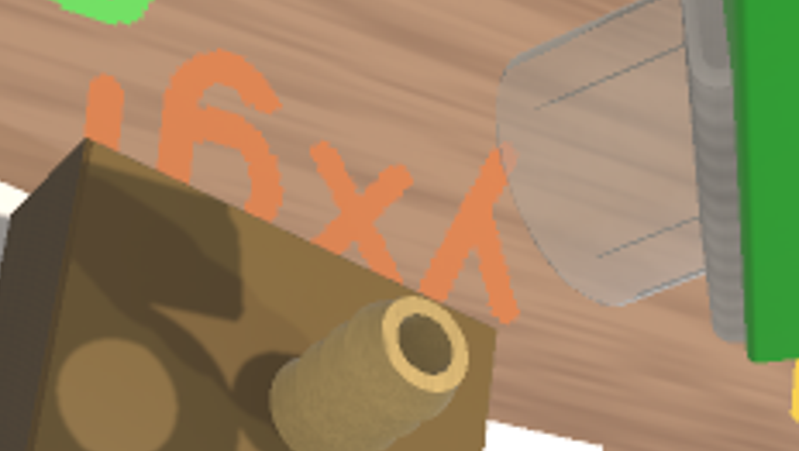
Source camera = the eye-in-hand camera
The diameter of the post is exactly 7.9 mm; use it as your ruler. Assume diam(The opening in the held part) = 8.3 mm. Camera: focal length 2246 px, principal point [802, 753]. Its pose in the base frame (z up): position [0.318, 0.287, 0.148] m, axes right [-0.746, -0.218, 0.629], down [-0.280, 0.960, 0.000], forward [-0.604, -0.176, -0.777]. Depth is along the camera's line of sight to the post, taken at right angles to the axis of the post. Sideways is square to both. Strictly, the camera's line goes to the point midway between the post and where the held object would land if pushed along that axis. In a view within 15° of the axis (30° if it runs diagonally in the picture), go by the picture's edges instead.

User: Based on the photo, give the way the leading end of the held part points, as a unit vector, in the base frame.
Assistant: [0.31, 0.32, -0.90]
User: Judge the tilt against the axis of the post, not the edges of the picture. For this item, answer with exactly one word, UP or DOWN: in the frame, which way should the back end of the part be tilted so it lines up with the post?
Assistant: UP
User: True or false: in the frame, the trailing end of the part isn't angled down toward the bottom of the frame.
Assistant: False
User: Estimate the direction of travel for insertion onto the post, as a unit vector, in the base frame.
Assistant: [0.00, 0.26, -0.97]
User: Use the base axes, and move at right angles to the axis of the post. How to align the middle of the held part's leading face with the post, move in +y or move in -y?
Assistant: -y
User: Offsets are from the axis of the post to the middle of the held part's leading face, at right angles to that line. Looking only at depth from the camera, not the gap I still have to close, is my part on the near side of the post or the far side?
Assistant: It's on the near side.
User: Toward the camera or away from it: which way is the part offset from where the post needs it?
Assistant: Toward
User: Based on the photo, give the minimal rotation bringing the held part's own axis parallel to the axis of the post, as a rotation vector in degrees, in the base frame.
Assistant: [-4, 17, 5]
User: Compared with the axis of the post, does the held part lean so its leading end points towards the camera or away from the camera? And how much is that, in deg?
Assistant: towards, 14.8°
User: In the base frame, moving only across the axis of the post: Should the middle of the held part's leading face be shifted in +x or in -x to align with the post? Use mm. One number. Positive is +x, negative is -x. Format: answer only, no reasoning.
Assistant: -4.5
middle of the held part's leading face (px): [572, 181]
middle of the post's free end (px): [425, 344]
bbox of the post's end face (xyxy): [381, 296, 468, 391]
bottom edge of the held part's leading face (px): [627, 301]
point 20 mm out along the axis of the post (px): [623, 206]
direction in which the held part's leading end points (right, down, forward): [-0.86, 0.22, 0.45]
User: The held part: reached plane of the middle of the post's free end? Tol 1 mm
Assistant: no
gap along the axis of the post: 21.7 mm
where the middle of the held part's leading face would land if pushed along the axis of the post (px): [358, 337]
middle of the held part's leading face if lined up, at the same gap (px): [642, 193]
